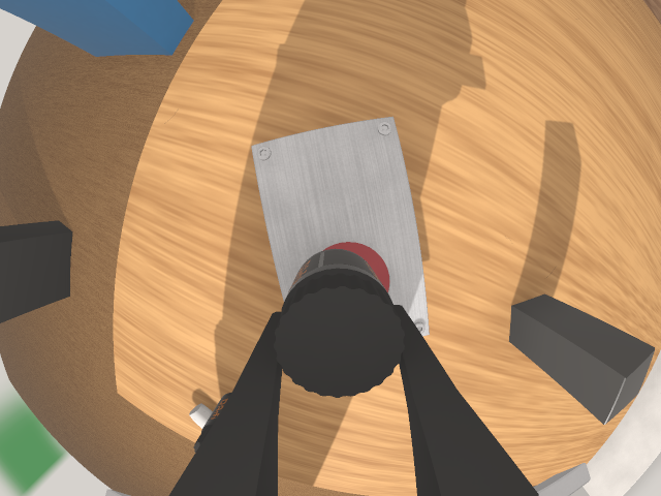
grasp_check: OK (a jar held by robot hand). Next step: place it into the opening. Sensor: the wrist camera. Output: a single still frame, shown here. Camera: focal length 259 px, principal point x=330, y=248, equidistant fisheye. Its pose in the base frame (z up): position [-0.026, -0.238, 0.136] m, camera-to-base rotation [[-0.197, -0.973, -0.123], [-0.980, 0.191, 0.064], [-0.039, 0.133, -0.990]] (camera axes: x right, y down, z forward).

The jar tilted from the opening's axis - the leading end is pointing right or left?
left
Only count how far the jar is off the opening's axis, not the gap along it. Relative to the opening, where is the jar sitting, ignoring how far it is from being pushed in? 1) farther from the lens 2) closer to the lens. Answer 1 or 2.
1
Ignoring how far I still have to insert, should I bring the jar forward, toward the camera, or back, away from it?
I should bring it forward.
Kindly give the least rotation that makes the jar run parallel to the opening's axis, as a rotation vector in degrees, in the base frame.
[-2, 2, 0]
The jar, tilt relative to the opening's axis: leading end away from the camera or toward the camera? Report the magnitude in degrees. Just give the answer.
toward, 1°
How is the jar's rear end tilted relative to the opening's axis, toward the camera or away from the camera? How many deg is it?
away, 1°
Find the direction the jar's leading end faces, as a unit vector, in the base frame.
[0.03, 0.03, -1.00]
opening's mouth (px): x=348, y=284
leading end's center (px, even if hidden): x=335, y=288
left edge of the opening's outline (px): x=306, y=284
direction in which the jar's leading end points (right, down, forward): [0.00, -0.16, 0.99]
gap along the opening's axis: 0.9 mm
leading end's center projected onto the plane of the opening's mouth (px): x=335, y=287
